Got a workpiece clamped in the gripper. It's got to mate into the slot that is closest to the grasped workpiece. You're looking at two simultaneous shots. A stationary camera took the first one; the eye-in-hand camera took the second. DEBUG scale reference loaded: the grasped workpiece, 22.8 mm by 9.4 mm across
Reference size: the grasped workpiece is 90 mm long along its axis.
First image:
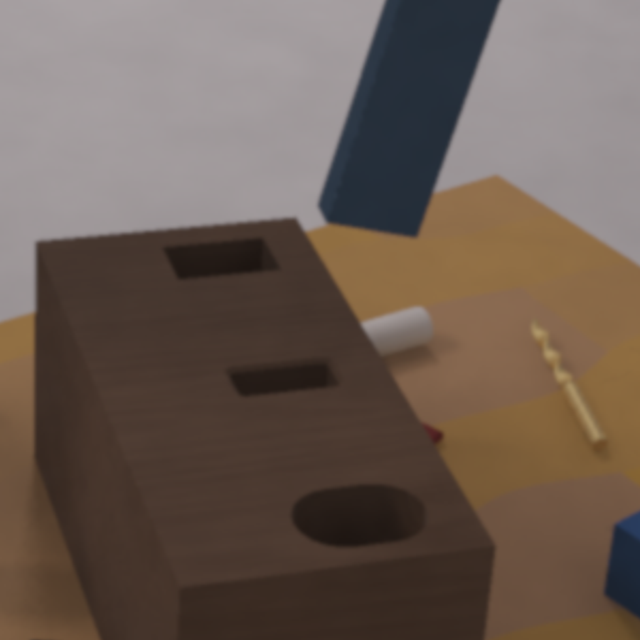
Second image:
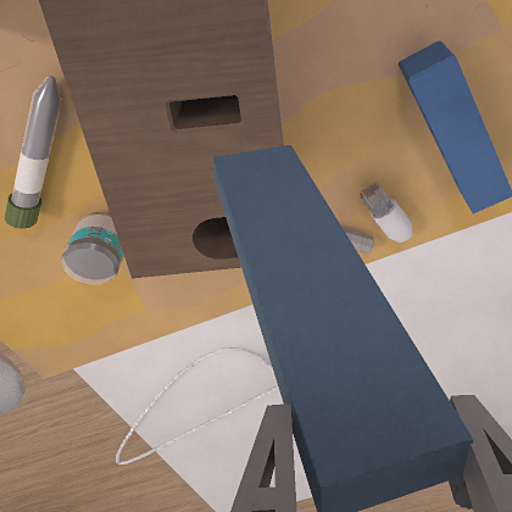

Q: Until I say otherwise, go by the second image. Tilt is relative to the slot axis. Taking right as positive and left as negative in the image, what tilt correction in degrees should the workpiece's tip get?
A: 13.3°

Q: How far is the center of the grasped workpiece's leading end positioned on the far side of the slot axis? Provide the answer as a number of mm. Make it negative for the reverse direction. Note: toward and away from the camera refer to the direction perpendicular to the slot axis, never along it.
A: -5.6

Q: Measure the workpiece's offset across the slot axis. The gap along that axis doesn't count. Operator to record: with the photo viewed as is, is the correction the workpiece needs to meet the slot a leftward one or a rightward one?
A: Leftward

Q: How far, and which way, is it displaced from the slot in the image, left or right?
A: 16.9 mm right

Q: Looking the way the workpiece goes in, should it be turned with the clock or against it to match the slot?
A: Against it

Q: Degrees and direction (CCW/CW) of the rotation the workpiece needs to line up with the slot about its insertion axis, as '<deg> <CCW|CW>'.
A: 4.1 CCW

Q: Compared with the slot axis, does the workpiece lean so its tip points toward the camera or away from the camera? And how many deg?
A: away, 3.3 degrees

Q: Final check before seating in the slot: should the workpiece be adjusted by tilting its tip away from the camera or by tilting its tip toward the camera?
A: It should be adjusted by tilting its tip 3.3° toward the camera.
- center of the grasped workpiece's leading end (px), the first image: (367, 221)
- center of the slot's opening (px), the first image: (284, 376)
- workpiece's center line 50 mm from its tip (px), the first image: (434, 25)
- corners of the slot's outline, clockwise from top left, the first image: (228, 369), (327, 358), (341, 383), (241, 394)
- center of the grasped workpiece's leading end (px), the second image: (253, 164)
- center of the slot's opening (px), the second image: (205, 113)
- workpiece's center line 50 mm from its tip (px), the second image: (308, 284)
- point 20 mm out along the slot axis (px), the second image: (199, 141)
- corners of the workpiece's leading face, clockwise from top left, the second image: (212, 156), (291, 144), (292, 172), (215, 185)
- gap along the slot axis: 39.2 mm
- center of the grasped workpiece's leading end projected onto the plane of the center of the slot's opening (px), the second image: (254, 105)
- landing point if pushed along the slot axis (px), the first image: (355, 365)

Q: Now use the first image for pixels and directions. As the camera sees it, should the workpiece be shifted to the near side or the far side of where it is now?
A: the near side

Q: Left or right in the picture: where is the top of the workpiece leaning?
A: Right

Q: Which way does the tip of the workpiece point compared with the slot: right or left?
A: Left
